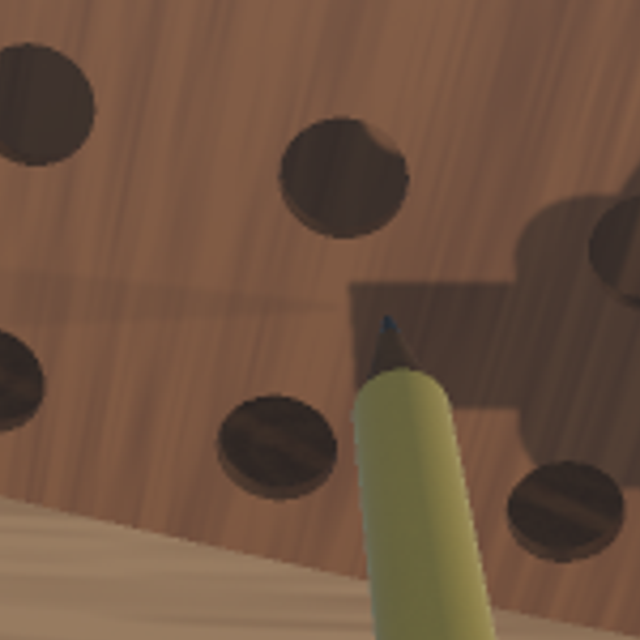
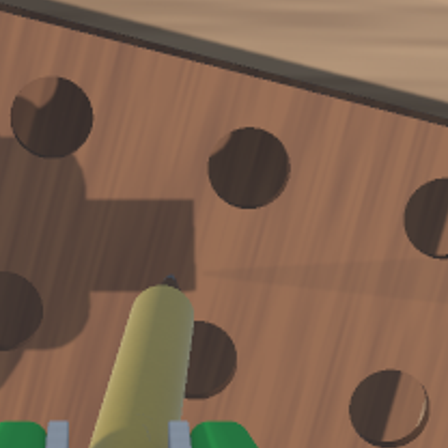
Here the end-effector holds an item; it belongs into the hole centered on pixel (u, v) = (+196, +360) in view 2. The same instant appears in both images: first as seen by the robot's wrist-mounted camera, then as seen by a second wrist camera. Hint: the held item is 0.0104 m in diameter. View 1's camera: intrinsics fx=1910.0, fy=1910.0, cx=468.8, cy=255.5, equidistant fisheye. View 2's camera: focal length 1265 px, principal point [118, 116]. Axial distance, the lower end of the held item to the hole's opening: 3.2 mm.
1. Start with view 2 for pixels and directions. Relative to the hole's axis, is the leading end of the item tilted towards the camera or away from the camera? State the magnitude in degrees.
towards, 1°
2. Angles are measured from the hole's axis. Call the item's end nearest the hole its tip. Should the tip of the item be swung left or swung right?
It should be swung left.
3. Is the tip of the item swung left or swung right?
It's swung right.
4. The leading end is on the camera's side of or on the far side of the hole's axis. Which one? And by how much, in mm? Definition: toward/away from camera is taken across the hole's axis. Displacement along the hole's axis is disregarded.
camera's side, 17.3 mm
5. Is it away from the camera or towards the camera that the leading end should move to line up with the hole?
away
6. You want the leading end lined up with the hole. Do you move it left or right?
right
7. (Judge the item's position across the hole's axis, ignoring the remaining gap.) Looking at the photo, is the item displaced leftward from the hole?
Yes
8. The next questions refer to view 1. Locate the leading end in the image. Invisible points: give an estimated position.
[387, 319]
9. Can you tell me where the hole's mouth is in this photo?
[343, 179]
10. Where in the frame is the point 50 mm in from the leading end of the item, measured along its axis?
[419, 536]
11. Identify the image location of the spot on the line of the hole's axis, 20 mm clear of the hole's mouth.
[332, 250]
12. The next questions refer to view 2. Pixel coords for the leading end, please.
[171, 277]
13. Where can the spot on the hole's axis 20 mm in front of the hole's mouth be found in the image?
[203, 395]
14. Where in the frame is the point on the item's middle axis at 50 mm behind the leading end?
[151, 368]
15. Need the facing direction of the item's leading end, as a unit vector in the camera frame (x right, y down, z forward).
[0.10, -0.14, 0.99]
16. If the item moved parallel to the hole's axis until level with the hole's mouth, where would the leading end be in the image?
[170, 273]
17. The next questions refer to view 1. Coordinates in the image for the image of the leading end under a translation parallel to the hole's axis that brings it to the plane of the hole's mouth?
[388, 307]
